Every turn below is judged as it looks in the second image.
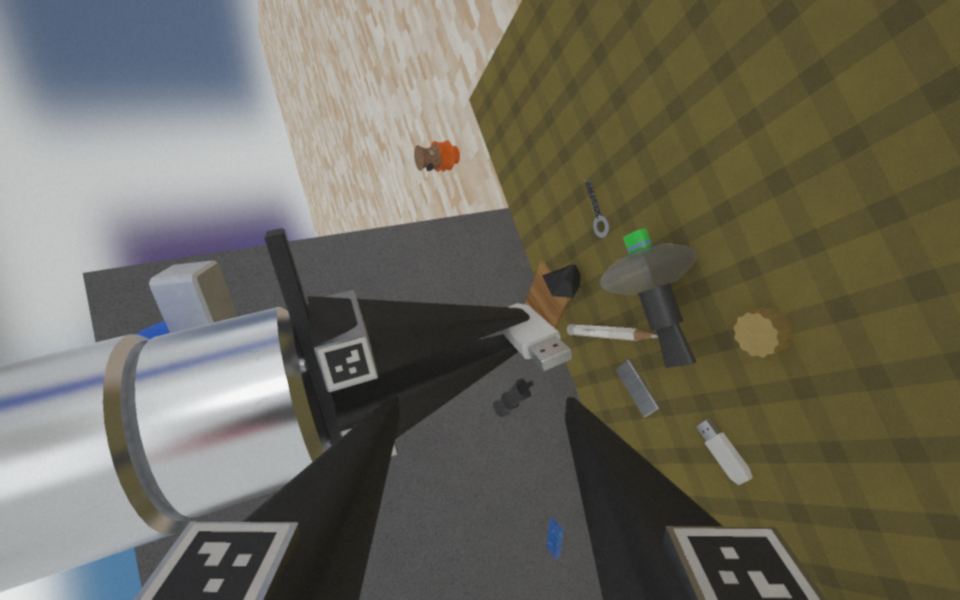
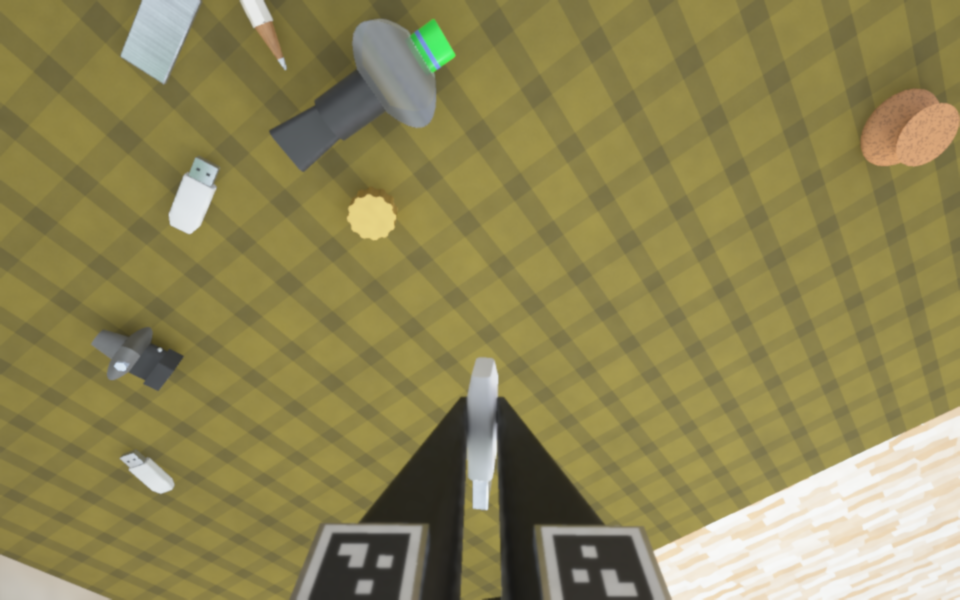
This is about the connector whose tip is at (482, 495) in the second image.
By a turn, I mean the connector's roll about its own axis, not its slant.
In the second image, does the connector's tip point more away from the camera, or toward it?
away
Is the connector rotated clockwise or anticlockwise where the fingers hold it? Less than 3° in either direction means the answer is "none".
clockwise
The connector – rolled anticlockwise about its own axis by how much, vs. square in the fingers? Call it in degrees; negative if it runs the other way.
-7
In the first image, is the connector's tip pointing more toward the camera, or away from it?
toward
